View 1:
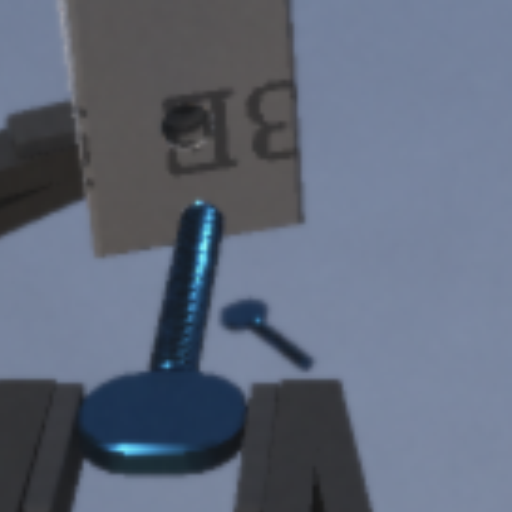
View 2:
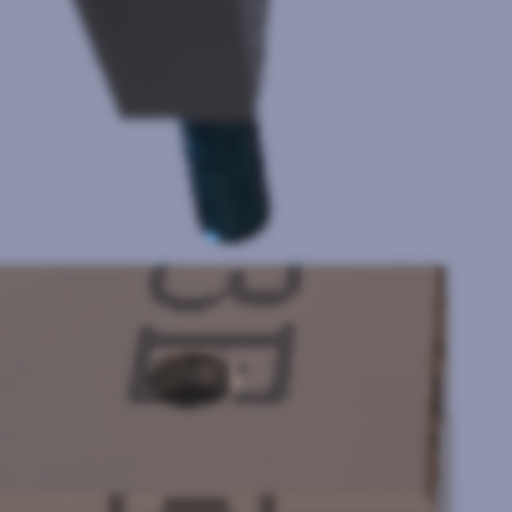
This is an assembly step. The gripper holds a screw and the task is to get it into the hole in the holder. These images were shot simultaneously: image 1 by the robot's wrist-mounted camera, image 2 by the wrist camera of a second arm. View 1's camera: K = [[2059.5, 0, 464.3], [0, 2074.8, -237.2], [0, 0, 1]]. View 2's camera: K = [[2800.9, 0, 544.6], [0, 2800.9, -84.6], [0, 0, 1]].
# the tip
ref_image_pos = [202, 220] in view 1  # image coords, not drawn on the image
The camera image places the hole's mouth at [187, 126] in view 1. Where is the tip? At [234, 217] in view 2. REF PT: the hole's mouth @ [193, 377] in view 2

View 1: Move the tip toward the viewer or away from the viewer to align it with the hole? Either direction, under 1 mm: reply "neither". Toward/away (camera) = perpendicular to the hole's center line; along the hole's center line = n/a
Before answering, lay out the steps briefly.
View 1: tip at [202, 220], hole at [187, 126]
View 2: tip at [234, 217], hole at [193, 377]
Let g be the gap along the axis, d the offset away from view 1's camera, and s the offset to the right in view 1
s ≈ -0.5 mm
In view 1 it looks 8.1 mm out along the axis: 0.55 g + 0.84 d = 8.1
In view 2 it looks 7.8 mm out along the axis: 0.77 g - 0.03 d + 0.64 s = 7.8
Solving: g = 10.6 mm, d = 2.7 mm
Answer: Toward

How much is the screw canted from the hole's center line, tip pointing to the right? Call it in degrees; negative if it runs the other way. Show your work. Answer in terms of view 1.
Tip at [202, 220]
30 mm back along its center line: [156, 455]
If it were straight, that would be at [255, 453]
The difference has a component of 97.2 px to the left
At about 13.7 px/mm, that's 97.2 / 13.7 = 7.1 mm
Its rear end leans asin(7.1 / 30) = 14° that way, so its tip points to the right
Answer: +14

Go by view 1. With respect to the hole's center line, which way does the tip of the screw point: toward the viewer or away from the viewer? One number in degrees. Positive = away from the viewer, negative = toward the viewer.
+3
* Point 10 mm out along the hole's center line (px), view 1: [201, 188]
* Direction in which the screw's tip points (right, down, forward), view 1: [0.00, -0.37, 0.93]
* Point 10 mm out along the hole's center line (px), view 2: [181, 226]
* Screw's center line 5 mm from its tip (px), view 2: [224, 153]
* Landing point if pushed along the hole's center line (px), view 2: [246, 379]
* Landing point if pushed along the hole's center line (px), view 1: [187, 152]

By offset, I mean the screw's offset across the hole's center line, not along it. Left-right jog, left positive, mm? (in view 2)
2.7 mm

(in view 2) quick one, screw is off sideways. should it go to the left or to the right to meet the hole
to the left
